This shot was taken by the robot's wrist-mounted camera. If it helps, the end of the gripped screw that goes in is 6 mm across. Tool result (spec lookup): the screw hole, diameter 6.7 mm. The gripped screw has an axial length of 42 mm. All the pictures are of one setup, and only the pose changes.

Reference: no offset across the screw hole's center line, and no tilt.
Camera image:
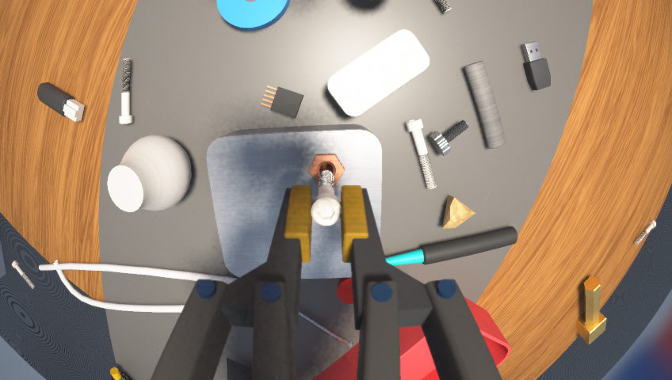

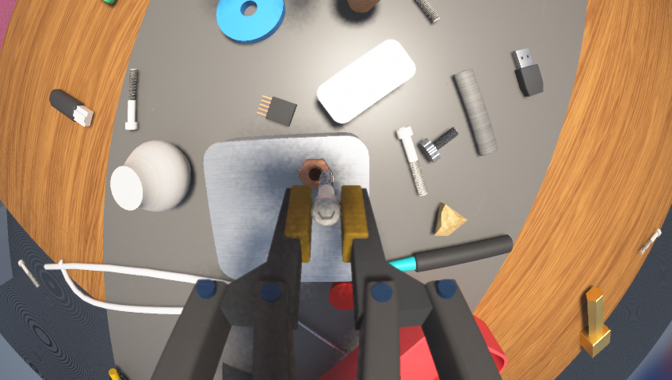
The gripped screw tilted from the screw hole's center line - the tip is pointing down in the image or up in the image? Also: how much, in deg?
up, 3°
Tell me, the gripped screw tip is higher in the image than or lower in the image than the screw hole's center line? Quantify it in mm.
higher, 2.6 mm
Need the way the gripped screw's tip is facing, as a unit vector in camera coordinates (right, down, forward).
[0.00, -0.29, 0.96]

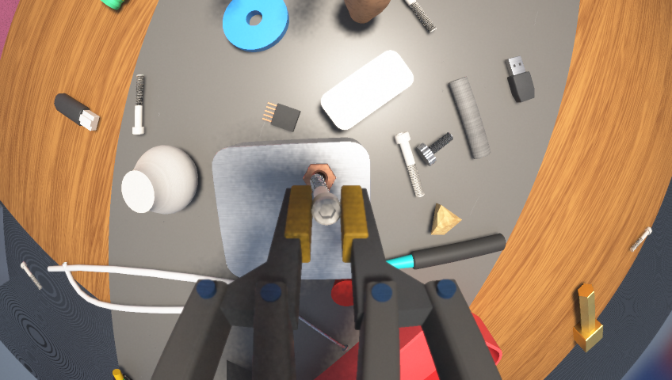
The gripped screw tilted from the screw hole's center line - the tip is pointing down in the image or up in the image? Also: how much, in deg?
up, 1°
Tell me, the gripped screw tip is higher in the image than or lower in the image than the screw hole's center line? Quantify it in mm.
higher, 4.6 mm
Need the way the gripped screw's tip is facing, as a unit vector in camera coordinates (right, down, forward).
[-0.11, -0.24, 0.97]

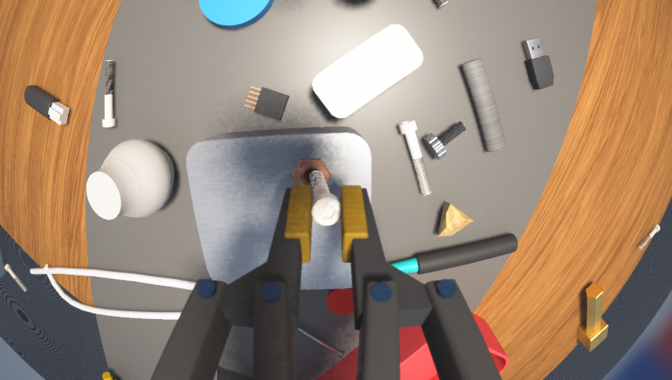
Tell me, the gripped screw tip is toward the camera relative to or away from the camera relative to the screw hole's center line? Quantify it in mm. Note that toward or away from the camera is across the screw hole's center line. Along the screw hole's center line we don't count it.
toward, 0.8 mm
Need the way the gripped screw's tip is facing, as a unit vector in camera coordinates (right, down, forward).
[-0.11, -0.29, 0.95]
